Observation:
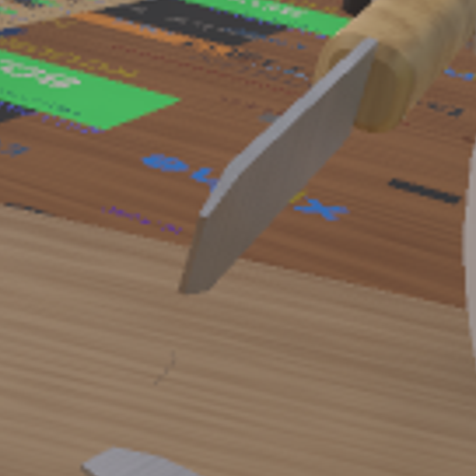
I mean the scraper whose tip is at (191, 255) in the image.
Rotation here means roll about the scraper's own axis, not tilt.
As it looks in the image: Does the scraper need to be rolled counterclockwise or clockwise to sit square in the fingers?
counterclockwise

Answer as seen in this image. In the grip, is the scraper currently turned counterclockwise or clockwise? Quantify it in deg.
8° clockwise

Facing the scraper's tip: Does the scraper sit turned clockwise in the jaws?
yes

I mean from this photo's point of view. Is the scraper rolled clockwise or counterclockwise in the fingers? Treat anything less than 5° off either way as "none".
clockwise
